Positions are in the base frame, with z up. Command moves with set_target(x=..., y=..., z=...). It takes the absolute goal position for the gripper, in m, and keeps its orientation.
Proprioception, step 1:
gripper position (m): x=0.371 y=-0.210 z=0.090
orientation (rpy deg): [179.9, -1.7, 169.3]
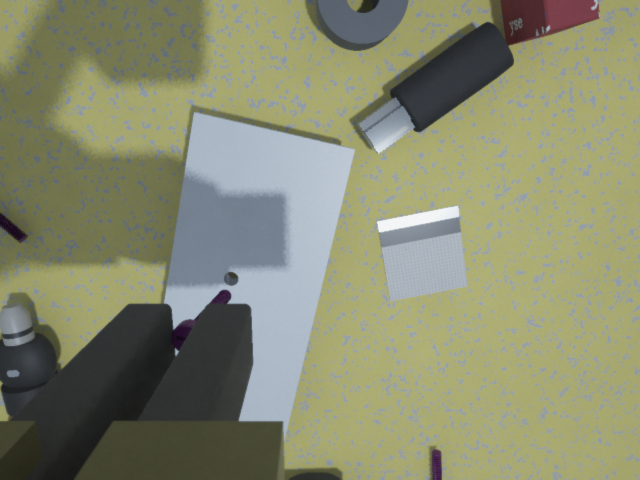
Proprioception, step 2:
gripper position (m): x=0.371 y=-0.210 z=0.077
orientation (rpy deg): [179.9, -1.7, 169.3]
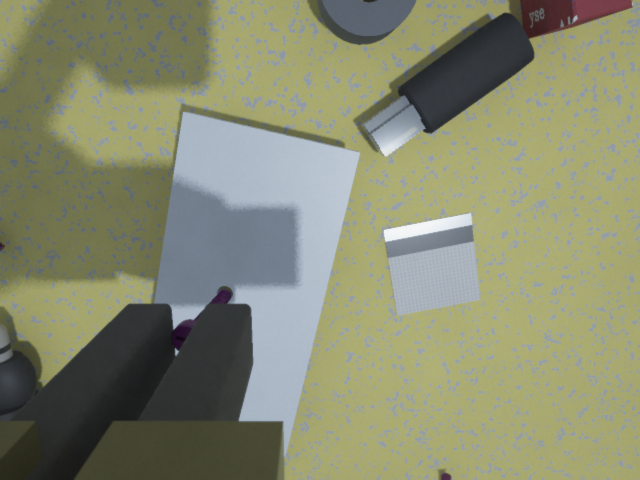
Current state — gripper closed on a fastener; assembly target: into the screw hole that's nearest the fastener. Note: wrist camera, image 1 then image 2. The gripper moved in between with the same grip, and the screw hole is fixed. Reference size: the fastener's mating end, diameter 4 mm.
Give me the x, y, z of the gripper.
x=0.371 y=-0.210 z=0.077
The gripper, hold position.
set_target(x=0.371, y=-0.210, z=0.077)
